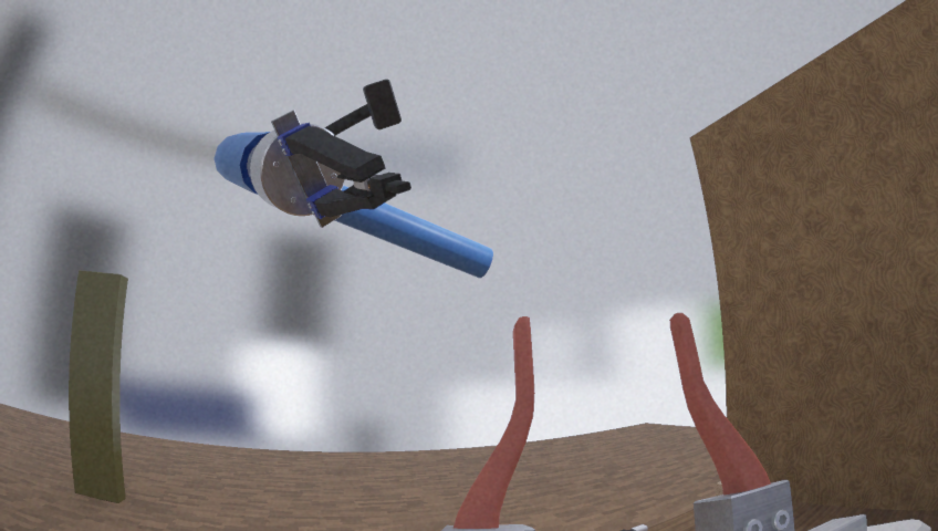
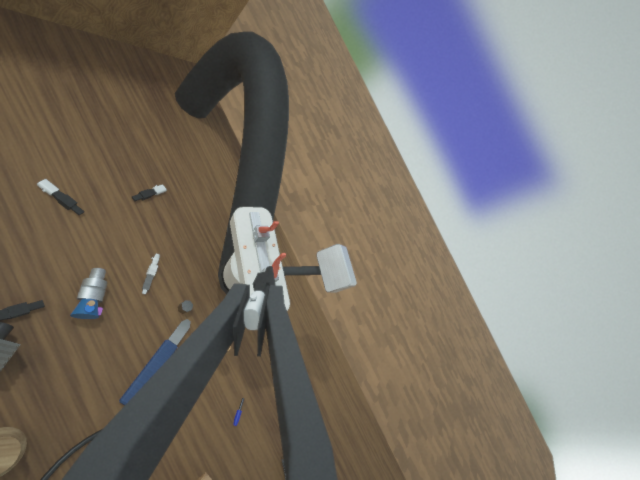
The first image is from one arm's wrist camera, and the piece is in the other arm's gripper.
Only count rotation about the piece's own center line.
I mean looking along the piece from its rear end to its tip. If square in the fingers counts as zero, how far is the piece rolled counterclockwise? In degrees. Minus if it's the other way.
10

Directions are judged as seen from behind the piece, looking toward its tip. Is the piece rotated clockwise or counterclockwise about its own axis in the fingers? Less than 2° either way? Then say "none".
Counterclockwise

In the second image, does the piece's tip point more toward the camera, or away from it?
Away
